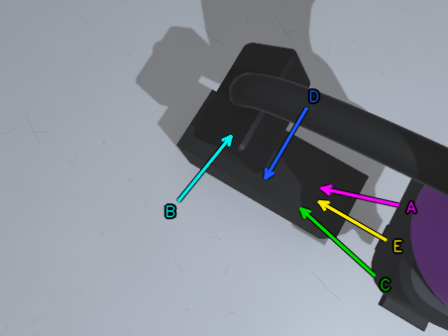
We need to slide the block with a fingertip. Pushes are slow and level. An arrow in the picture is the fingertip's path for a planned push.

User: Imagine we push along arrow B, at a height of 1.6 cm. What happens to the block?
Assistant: It slides, and turns clockwise by about 35° (seen from above).
